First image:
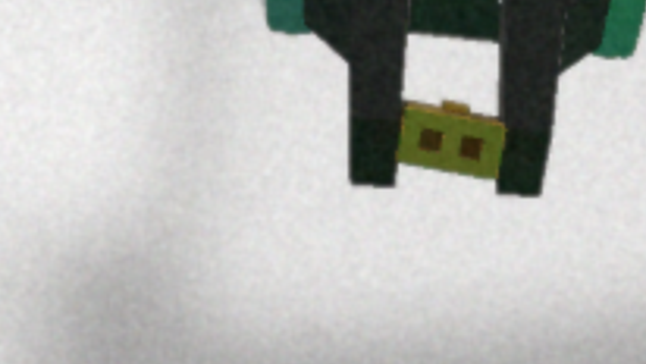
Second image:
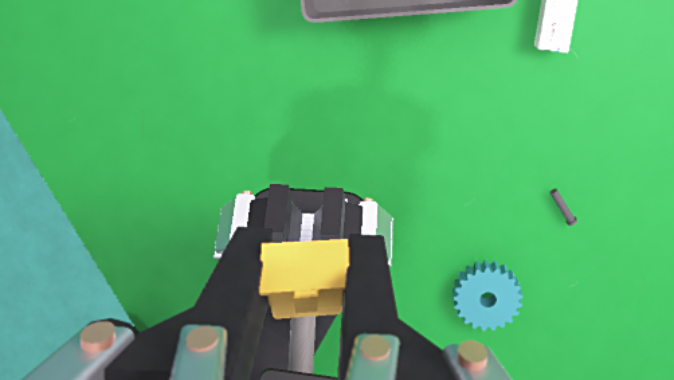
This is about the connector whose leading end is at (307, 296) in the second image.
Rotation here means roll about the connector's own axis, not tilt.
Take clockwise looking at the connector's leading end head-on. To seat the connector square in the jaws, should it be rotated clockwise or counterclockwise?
counterclockwise

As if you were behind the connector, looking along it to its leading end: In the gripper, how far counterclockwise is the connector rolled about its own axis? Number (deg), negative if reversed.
6.8

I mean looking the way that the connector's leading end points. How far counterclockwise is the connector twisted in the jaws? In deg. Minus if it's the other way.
6.8
